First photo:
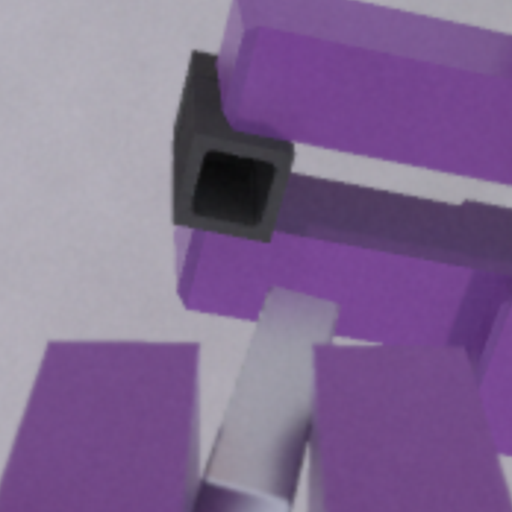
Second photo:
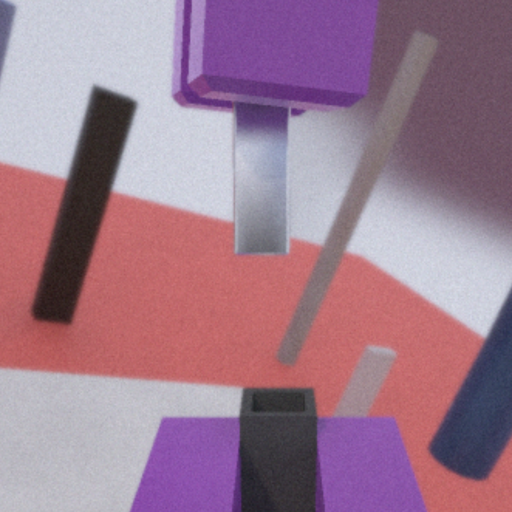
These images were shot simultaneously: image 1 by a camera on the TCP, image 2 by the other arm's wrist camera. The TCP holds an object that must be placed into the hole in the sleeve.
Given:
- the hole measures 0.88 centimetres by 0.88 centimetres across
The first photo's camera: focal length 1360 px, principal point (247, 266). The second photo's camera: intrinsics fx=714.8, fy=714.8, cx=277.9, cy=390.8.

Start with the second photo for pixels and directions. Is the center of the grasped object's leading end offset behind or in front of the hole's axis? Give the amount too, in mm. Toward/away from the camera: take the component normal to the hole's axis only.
6.6 mm in front
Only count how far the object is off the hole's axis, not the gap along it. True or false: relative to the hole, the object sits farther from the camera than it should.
False
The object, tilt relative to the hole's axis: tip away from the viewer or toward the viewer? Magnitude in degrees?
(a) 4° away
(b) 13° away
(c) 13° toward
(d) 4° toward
c
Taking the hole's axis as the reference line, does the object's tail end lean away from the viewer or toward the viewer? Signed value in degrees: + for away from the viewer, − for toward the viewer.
13
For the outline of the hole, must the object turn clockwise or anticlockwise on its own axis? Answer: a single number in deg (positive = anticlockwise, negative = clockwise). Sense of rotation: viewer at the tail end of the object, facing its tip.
-1
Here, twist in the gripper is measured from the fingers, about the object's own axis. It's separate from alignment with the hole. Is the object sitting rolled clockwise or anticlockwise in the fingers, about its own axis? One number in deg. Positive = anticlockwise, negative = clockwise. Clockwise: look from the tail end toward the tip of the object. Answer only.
-12
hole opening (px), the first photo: (232, 189)
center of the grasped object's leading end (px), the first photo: (297, 324)
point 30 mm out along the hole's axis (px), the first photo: (243, 316)
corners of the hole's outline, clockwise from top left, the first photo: (205, 149), (277, 164), (259, 228), (189, 214)
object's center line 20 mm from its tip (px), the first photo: (267, 424)
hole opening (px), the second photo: (278, 400)
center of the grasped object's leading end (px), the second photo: (261, 255)
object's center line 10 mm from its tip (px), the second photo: (261, 182)
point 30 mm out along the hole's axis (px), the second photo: (278, 215)
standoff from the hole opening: 25.4 mm
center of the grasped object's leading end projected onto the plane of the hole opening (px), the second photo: (263, 417)
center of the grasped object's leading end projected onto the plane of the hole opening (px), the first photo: (281, 217)
